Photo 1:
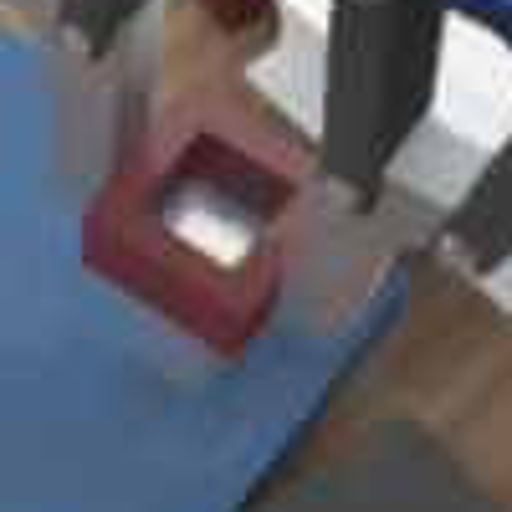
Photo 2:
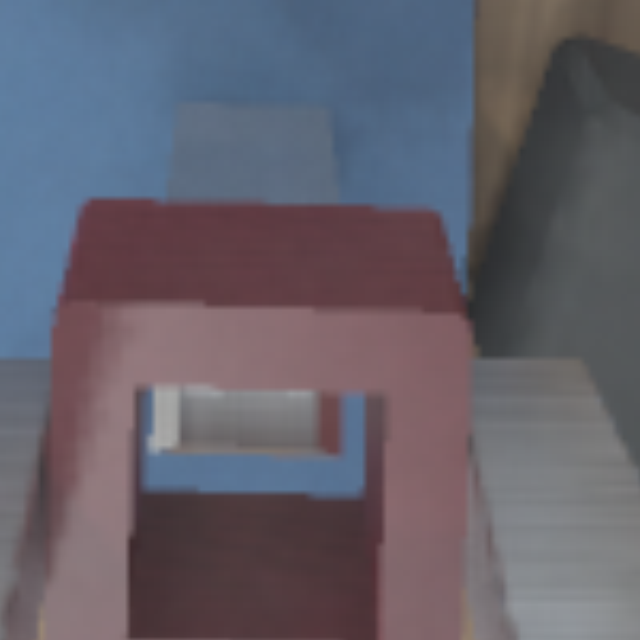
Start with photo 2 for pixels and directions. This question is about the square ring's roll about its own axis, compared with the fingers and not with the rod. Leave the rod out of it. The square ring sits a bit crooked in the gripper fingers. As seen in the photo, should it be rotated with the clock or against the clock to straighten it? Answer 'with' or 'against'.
against
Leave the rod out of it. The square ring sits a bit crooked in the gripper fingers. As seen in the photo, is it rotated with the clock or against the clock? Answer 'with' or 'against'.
with
